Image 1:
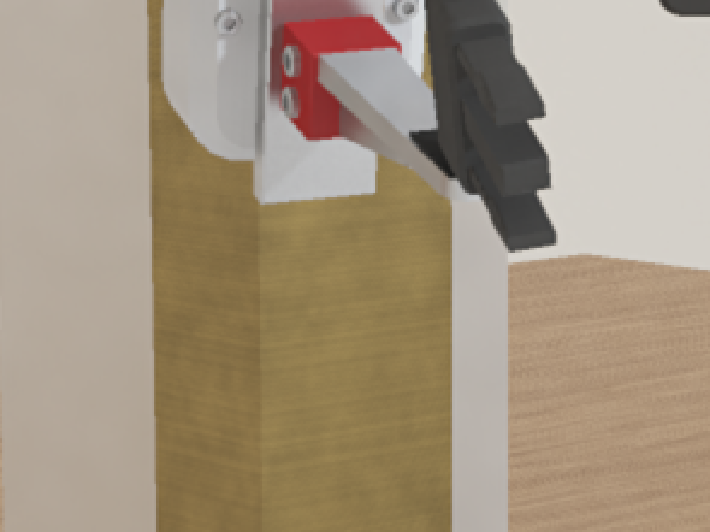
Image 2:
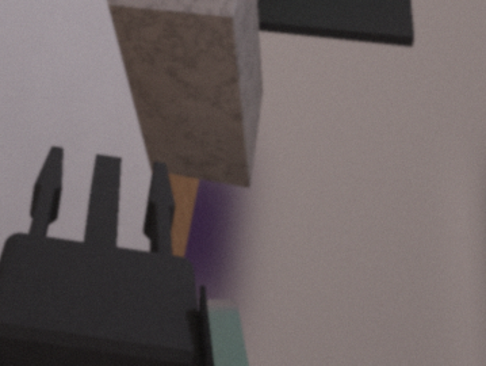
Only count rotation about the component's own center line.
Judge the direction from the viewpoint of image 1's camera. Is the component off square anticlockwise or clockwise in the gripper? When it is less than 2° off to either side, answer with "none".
anticlockwise
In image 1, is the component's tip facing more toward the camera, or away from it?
toward
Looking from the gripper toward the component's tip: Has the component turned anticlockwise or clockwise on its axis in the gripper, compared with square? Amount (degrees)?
9.1° clockwise
